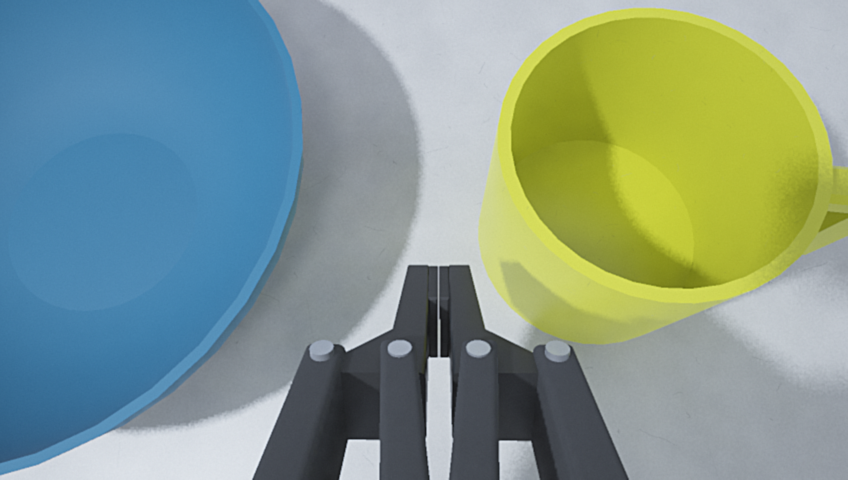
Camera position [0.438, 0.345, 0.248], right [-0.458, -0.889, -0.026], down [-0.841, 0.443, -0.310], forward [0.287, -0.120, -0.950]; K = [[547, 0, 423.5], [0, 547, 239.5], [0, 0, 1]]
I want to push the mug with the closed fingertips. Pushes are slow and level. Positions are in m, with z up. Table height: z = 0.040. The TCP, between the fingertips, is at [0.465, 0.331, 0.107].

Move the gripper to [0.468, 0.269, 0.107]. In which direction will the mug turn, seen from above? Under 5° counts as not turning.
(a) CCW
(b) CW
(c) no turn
c

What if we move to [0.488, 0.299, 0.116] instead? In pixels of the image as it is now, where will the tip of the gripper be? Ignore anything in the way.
[503, 159]

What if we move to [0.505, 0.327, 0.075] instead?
[394, 209]
